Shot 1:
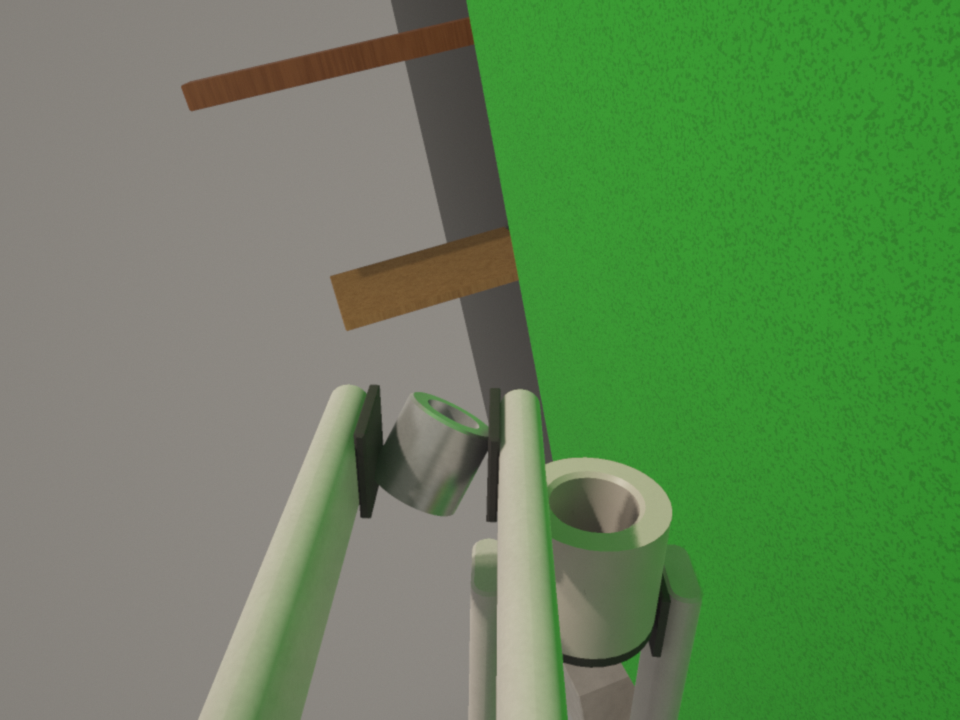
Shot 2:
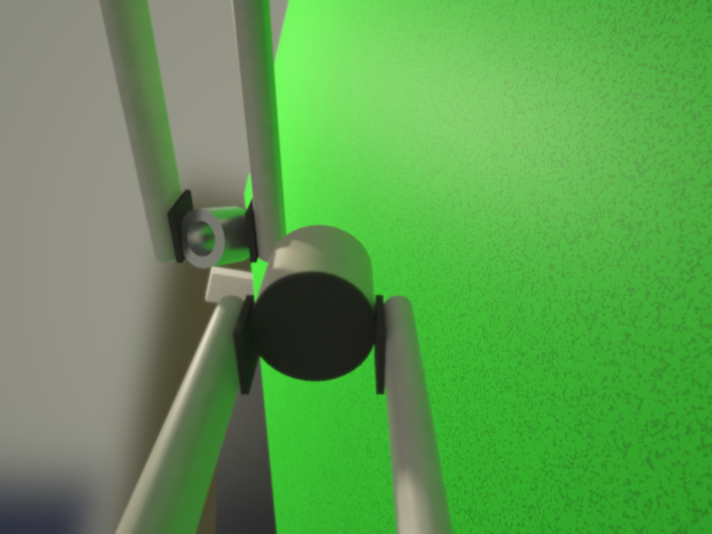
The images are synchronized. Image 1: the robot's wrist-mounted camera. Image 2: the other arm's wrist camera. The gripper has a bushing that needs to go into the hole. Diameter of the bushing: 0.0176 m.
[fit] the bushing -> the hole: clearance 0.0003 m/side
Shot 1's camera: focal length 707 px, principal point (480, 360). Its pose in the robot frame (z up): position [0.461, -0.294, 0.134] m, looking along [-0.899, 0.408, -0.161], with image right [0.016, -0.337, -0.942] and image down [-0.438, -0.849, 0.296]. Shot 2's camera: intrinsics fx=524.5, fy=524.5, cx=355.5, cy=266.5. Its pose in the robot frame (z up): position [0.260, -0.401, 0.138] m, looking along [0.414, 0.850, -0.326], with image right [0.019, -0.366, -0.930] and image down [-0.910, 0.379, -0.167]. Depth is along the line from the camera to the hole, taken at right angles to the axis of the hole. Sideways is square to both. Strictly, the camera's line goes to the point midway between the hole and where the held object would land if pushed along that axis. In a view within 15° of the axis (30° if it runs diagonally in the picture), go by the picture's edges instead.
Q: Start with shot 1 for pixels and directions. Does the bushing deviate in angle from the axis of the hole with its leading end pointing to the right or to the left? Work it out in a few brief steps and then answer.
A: Leading end at (413, 489)
10 mm back along its center line: (437, 443)
If it were straight, that would be at (412, 444)
The difference has a component of 23.3 px to the right
At about 5.44 px/mm, that's 23.3 / 5.44 = 4.3 mm
Its rear end leans asin(4.3 / 10) = 25° that way, so its leading end points to the left
So: left
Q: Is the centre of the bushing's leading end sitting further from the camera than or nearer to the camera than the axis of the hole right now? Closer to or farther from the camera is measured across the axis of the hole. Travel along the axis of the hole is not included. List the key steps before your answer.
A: Shot 1: leading end at (413, 489), hole at (594, 500)
Shot 2: leading end at (201, 238), hole at (320, 273)
Let g be the gap along the axis, d the offset away from shot 1's camera, and s the offset to the right in shot 1
s ≈ -35.0 mm
In shot 1 it looks -2.8 mm out along the axis: 0.8 g + 0.59 d + 0.09 s = -2.8
In shot 2 it looks 5.6 mm out along the axis: 0.48 g - 0.87 d + 0.15 s = 5.6
Solving: g = 6.8 mm, d = -8.7 mm
So: nearer
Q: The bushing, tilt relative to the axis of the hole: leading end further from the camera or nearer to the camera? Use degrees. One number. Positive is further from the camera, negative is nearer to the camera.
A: -19
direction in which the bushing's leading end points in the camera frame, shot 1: [-0.46, 0.88, 0.12]
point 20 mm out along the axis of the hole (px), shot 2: (324, 243)
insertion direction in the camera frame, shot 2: [0.00, 0.46, -0.89]
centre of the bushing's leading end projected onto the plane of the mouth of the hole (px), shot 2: (194, 248)
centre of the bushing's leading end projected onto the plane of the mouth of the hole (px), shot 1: (414, 519)
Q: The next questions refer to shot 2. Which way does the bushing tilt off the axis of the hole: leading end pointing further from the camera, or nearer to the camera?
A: nearer
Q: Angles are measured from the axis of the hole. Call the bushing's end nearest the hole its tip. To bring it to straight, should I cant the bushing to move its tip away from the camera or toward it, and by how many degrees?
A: Tip away from the camera, 6°
